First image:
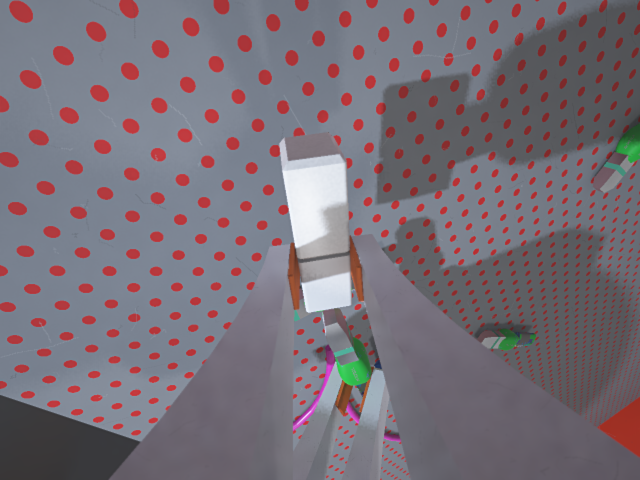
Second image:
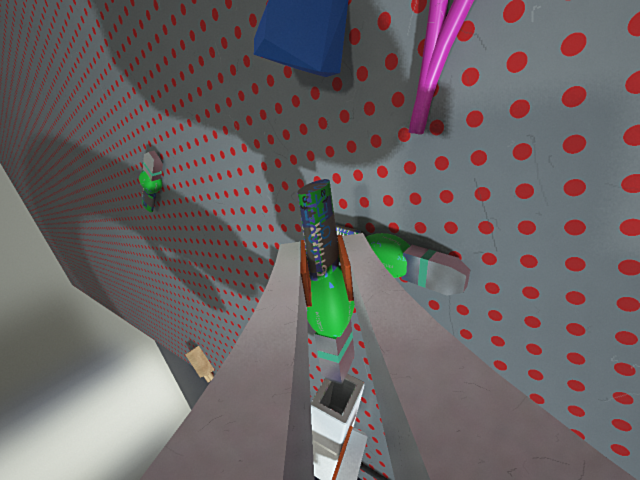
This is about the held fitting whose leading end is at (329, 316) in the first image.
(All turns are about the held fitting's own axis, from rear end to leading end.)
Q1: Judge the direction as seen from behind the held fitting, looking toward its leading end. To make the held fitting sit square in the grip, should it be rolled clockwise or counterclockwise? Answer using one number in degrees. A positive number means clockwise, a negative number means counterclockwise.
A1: -30
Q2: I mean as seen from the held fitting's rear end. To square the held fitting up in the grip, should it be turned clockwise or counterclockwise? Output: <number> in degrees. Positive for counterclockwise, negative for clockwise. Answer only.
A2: 30
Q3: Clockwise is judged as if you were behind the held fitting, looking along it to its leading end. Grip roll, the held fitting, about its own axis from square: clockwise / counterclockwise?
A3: Clockwise
